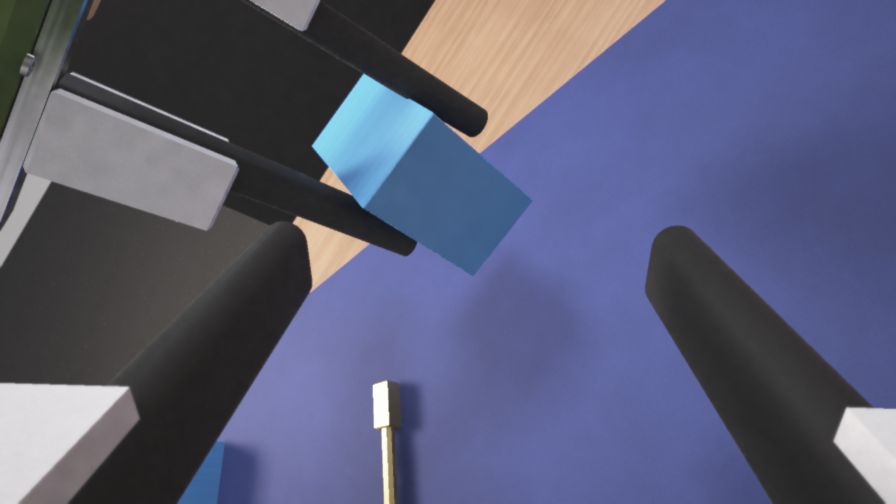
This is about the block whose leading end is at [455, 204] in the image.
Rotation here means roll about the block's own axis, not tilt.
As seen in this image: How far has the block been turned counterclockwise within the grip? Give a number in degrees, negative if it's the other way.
-8.7
